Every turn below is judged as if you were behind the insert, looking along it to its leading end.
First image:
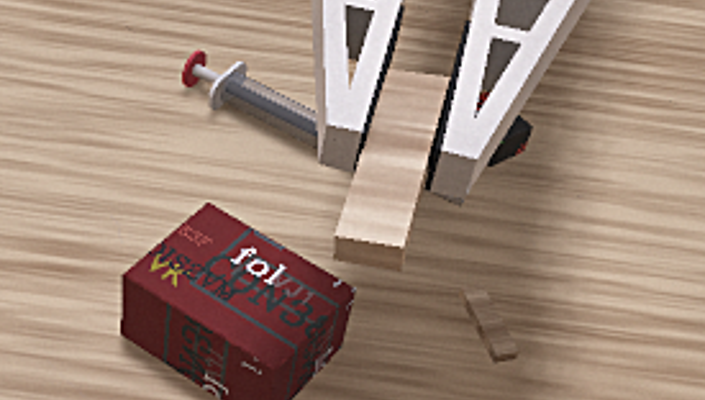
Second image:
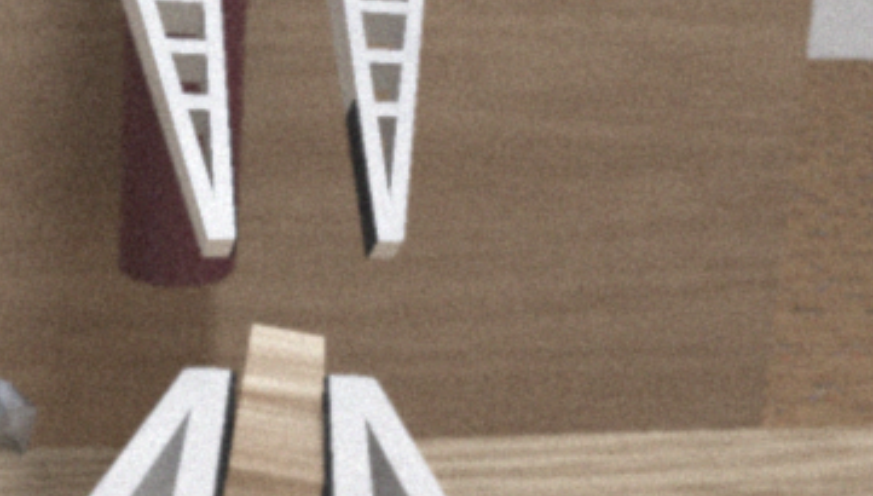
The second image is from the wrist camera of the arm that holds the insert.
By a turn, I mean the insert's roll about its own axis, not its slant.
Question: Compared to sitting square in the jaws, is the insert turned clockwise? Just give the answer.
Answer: Yes
